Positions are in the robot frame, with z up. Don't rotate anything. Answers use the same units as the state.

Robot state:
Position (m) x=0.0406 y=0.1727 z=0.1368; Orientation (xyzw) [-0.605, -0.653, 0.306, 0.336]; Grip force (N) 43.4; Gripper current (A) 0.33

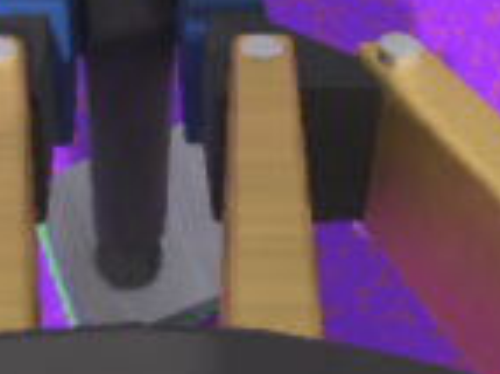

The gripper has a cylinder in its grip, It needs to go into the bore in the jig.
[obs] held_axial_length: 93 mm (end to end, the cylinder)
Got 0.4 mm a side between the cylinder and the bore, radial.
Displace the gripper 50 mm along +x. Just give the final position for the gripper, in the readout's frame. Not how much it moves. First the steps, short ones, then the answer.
Now at x=0.0406 y=0.1727 z=0.1368
Move by x=0.0500 y=0.0000 z=0.0000
x: 0.0406 + 0.0500 = 0.0906
y: 0.1727 + 0.0000 = 0.1727
z: 0.1368 + 0.0000 = 0.1368
=> x=0.0906 y=0.1727 z=0.1368
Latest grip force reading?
43.4 N
